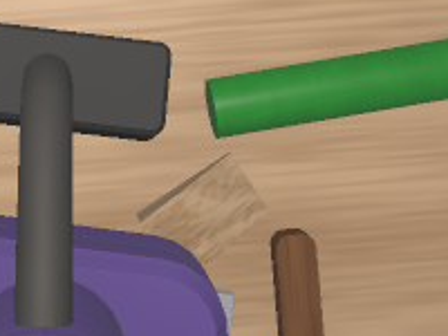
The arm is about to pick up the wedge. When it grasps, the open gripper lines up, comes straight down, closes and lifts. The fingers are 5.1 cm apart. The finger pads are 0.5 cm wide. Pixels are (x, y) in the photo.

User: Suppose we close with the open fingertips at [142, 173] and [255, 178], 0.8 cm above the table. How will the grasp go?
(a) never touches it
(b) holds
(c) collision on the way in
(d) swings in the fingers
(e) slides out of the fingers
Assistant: e
